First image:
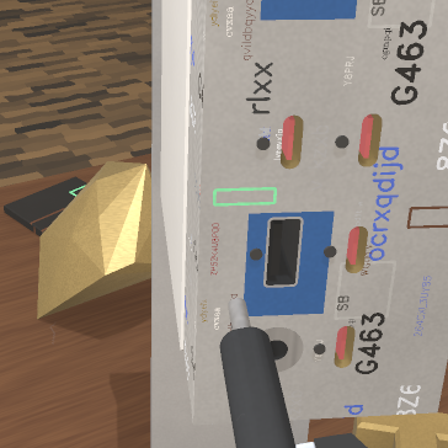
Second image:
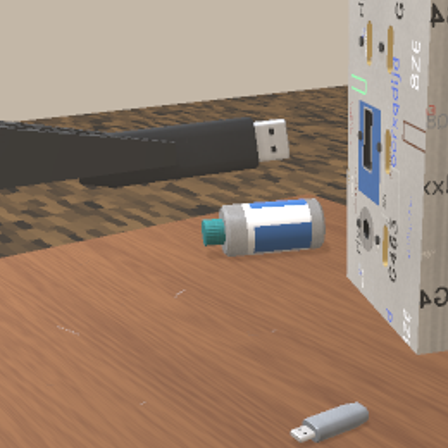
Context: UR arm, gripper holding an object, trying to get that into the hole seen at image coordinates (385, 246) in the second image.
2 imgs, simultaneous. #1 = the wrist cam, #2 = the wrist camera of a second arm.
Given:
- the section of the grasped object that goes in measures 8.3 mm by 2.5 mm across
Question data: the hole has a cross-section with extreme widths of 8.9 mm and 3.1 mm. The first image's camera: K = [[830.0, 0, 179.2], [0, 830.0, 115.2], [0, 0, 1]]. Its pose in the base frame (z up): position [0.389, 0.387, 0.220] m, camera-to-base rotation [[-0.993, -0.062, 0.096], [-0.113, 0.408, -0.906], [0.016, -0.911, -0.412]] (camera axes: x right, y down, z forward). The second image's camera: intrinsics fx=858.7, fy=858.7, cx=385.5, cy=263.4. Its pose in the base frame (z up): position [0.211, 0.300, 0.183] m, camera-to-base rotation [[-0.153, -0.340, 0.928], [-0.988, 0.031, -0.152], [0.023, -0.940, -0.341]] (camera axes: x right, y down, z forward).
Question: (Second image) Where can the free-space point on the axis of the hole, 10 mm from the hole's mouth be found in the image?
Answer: (338, 250)

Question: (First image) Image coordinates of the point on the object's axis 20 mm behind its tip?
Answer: (262, 434)

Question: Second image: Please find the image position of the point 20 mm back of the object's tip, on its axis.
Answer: (191, 150)

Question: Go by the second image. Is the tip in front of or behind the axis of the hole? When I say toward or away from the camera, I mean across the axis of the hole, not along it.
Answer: behind

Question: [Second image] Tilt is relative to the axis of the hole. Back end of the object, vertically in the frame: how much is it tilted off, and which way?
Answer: 4°, down

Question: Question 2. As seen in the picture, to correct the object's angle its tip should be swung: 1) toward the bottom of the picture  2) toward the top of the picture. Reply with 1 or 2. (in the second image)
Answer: 1

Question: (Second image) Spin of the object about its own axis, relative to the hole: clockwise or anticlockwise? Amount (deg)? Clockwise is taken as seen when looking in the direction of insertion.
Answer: anticlockwise, 9°

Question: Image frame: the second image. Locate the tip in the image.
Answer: (286, 138)

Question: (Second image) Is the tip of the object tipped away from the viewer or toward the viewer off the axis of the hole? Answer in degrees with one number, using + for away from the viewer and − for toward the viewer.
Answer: -1

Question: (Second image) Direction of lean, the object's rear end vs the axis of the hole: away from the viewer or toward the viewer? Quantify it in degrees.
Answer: away, 1°

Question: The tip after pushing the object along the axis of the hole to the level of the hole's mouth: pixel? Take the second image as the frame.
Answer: (353, 134)

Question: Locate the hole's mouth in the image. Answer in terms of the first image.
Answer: (344, 347)

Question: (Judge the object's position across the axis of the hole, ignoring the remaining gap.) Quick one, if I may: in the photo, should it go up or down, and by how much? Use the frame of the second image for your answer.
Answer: Down, 23.6 mm

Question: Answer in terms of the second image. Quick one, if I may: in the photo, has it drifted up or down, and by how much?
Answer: Up, 23.6 mm

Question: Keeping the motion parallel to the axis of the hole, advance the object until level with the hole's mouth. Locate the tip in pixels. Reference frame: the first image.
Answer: (224, 259)

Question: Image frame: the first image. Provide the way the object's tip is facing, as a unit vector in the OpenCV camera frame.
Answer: [-0.08, -0.48, 0.87]

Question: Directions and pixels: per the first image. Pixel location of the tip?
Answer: (238, 318)

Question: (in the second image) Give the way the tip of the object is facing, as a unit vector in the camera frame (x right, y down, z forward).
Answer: [0.94, -0.17, 0.30]

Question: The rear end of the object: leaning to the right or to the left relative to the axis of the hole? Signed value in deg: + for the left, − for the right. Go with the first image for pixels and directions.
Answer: 2
